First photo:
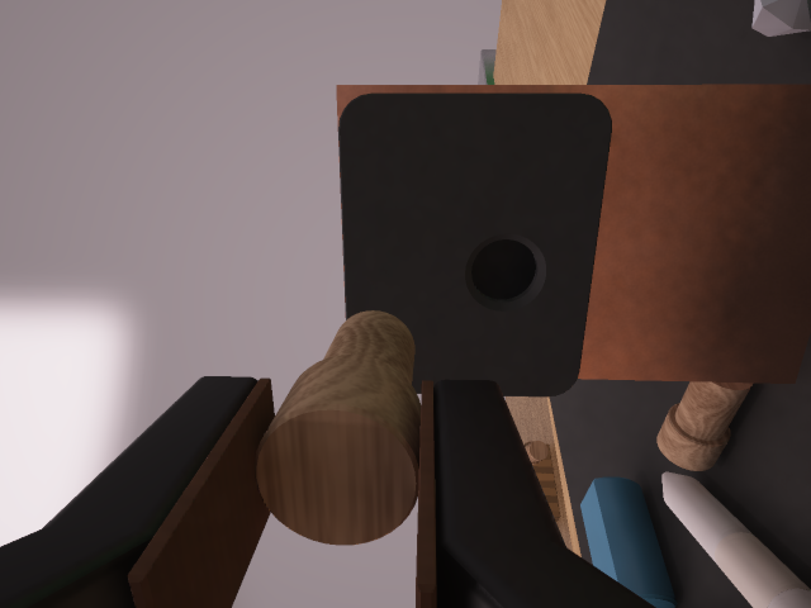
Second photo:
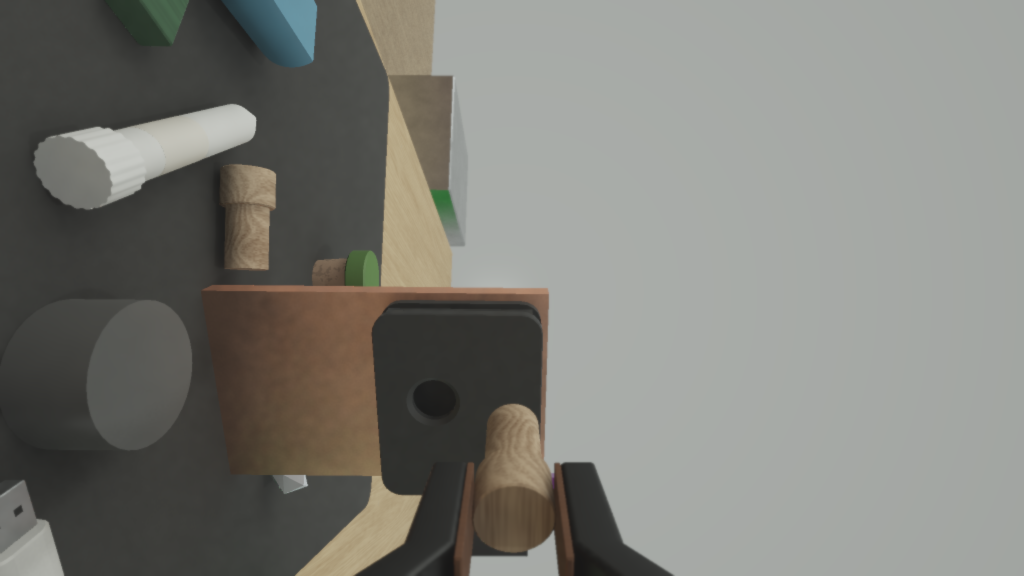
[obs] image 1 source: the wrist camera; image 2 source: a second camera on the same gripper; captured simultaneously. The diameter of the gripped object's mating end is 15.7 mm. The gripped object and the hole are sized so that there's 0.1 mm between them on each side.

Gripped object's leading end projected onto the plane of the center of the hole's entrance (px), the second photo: (512,384)
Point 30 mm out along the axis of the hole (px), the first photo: (529,319)

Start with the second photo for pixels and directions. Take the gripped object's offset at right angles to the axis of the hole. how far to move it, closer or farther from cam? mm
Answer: farther, 11.7 mm
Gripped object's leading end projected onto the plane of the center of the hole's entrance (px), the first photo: (386,300)
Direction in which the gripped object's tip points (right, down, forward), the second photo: [-0.01, -0.31, 0.95]
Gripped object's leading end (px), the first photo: (374,349)

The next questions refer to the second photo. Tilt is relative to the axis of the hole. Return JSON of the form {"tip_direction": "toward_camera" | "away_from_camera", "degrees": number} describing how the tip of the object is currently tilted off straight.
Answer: {"tip_direction": "toward_camera", "degrees": 2}

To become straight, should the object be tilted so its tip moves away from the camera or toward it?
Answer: It should be tilted so its tip moves away from the camera.

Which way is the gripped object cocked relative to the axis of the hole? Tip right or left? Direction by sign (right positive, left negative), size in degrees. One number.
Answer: -1

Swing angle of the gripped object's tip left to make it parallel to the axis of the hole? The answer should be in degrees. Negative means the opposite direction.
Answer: -1
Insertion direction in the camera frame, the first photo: [0.04, -0.34, 0.94]
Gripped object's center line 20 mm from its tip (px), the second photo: (513,467)
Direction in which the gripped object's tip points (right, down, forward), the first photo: [0.06, -0.31, 0.95]
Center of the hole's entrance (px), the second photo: (433,402)
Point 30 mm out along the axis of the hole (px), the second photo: (418,449)
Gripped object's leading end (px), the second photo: (512,426)
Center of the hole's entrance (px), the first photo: (505,273)

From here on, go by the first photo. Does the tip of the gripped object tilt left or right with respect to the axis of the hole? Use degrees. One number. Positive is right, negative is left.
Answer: 0
